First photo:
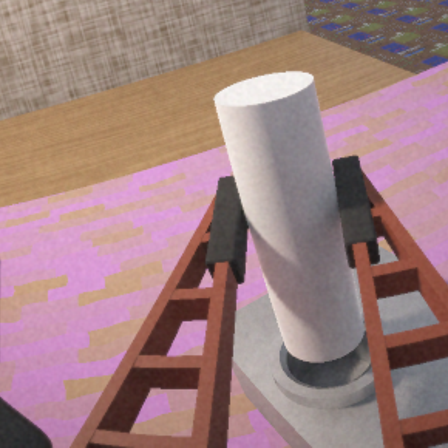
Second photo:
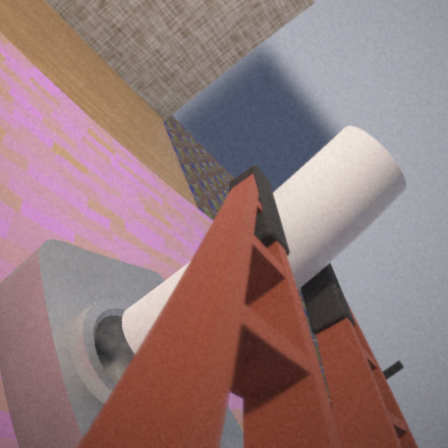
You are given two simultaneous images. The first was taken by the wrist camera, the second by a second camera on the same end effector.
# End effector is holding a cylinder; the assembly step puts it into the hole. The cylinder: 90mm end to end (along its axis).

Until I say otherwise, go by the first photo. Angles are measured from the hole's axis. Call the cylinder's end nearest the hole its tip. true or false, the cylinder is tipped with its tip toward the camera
true
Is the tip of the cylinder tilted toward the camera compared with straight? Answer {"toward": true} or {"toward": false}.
{"toward": true}
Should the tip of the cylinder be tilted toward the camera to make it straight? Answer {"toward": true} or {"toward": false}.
{"toward": false}
